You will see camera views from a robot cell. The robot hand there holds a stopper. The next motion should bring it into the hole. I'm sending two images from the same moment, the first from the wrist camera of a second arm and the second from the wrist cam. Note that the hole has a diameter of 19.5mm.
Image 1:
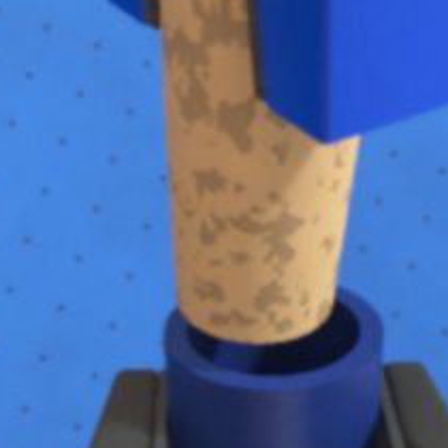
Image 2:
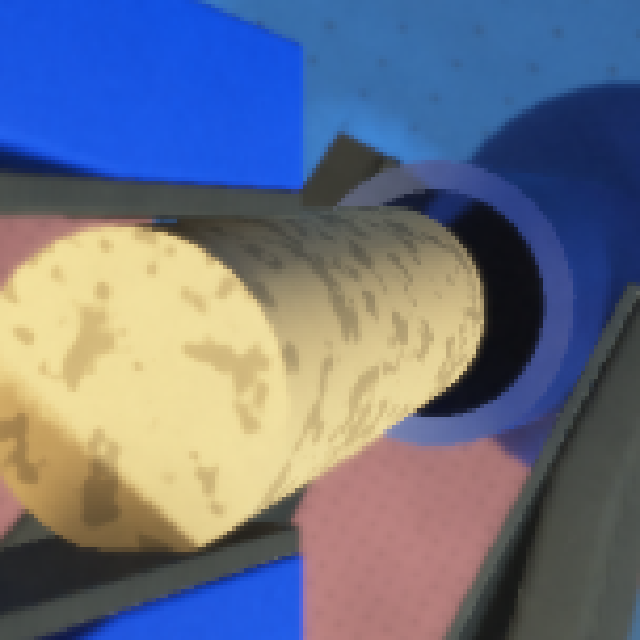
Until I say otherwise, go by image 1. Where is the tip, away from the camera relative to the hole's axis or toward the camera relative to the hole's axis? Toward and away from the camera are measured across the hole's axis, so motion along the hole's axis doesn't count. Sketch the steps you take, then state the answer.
Image 1: tip at [254, 296], hole at [273, 328]
Image 2: tip at [386, 306], hole at [434, 303]
Let g be the gap along the axis, d the offset away from image 1's camera, and s the offset to the right in image 1
s ≈ -2.1 mm
In image 1 it looks 3.5 mm out along the axis: 0.86 g + 0.51 d = 3.5
In image 2 it looks -0.1 mm across the axis (down is positive): -0.83 d + 0.55 s = -0.1
Solving: g = 4.8 mm, d = -1.3 mm
Answer: Toward

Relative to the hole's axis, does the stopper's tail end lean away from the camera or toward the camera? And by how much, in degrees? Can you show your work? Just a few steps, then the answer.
If it were straight, the stopper would be seen about 60° from end-on
It's seen about 56° from end-on
Its tail end leans 60 - 56 = 4° toward the camera, so its tip points away from the camera
Answer: Toward, 4 degrees

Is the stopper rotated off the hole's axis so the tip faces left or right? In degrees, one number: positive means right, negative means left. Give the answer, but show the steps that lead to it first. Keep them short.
Tip at [254, 296]
20 mm back along its center line: [262, 124]
If it were straight, that would be at [252, 117]
The difference has a component of 10.0 px right
At about 10.23 px/mm, that's 10.0 / 10.23 = 1.0 mm
Its tail end leans asin(1.0 / 20) = 3° that way, so its tip points left
Answer: -3

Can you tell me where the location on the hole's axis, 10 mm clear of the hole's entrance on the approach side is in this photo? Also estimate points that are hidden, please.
[273, 247]

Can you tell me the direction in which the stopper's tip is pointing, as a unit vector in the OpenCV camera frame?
[-0.02, 0.73, 0.69]

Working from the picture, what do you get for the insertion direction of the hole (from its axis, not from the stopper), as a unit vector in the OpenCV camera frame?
[0.03, 0.78, 0.62]

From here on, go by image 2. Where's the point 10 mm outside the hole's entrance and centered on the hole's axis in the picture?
[391, 307]

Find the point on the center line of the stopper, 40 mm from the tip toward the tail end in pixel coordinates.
[136, 391]

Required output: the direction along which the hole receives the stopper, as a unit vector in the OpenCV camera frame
[0.16, 0.00, 0.99]

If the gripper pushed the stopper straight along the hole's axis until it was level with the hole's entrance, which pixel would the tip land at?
[407, 304]

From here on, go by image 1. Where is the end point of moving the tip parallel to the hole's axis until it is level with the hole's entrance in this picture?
[254, 334]
